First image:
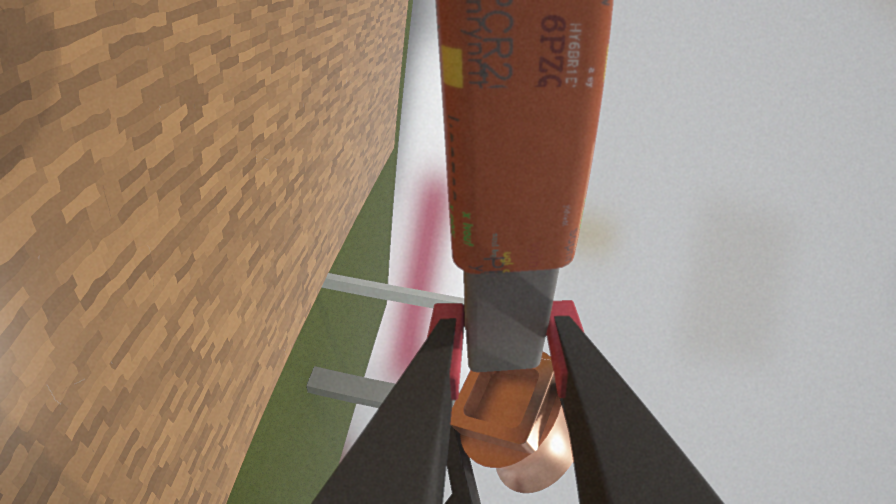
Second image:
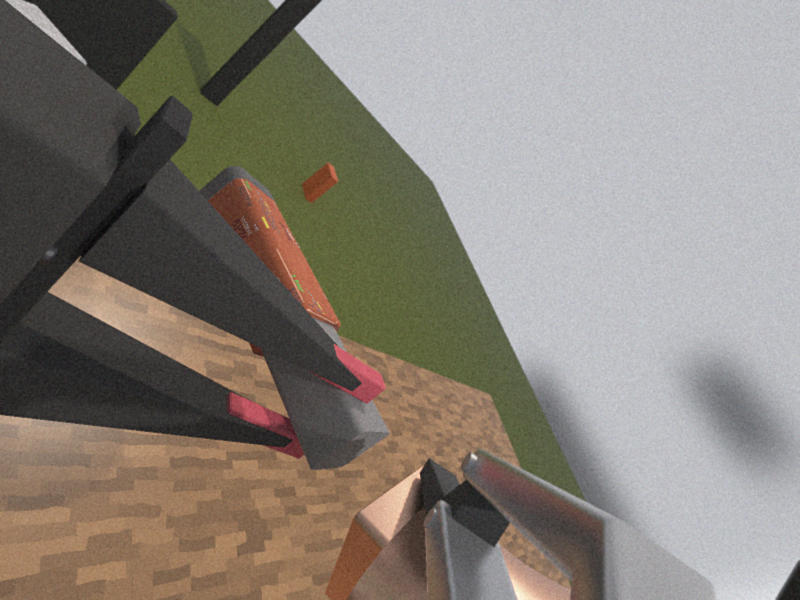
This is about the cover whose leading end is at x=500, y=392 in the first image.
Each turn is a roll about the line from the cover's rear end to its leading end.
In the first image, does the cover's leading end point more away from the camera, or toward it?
toward

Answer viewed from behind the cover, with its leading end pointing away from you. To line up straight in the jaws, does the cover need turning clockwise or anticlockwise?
clockwise
